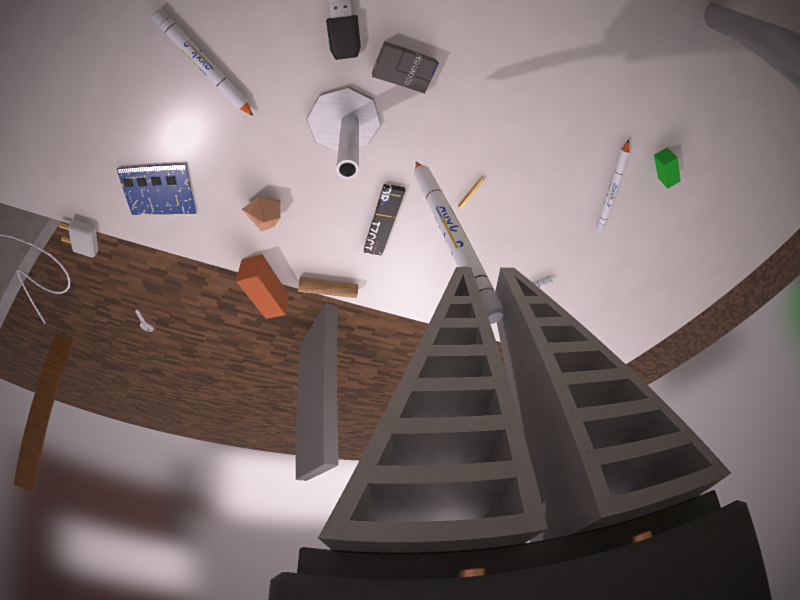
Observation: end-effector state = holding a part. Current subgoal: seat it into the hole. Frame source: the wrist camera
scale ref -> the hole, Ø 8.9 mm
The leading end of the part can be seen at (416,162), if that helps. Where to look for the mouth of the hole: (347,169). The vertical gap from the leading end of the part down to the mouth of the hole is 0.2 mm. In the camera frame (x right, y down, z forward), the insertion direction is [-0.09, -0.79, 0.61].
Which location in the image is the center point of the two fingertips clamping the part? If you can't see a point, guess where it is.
(482,285)
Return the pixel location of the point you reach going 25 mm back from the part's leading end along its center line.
(430,188)
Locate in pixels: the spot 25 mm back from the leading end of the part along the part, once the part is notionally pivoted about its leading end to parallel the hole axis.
(423,189)
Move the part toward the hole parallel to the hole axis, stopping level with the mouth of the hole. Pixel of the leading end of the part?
(416,162)
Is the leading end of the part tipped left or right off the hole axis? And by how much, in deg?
8 degrees left
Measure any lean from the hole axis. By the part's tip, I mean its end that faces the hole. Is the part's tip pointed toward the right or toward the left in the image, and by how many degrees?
Toward the left, 8°
